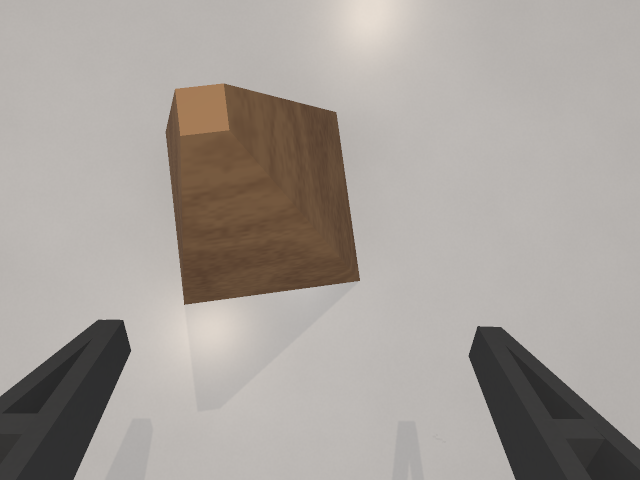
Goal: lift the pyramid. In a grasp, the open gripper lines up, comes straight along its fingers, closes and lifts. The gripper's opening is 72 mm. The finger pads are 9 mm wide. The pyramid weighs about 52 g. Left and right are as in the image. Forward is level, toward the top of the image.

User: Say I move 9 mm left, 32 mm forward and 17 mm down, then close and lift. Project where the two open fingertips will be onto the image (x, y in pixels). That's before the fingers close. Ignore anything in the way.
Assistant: (122, 198) and (406, 206)

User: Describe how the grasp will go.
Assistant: It's held firmly, and lifts cleanly.

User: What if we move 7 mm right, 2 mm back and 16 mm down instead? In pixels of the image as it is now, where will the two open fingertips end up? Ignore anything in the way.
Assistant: (185, 335) and (475, 340)
